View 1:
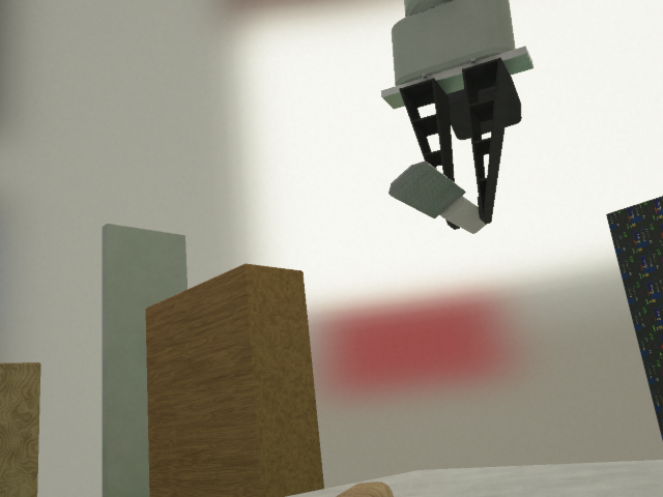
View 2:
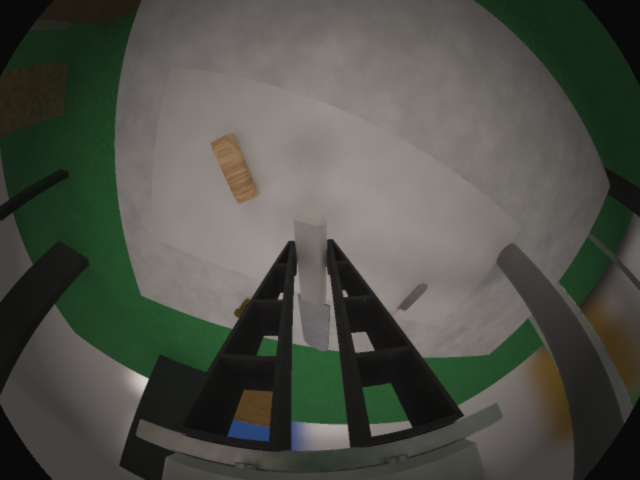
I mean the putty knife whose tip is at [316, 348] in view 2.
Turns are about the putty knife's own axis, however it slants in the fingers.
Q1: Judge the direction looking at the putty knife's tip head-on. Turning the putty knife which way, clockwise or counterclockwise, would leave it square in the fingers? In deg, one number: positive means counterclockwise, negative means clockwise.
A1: -30
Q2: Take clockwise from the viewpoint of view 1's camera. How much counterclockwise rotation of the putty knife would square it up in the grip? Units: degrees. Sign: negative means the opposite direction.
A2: -30
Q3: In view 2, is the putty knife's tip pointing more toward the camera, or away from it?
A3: away
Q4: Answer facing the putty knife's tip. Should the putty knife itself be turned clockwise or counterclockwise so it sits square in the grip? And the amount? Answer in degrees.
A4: 30° clockwise
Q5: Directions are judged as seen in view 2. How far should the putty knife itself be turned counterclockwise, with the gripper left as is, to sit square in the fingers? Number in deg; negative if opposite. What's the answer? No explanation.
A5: +30
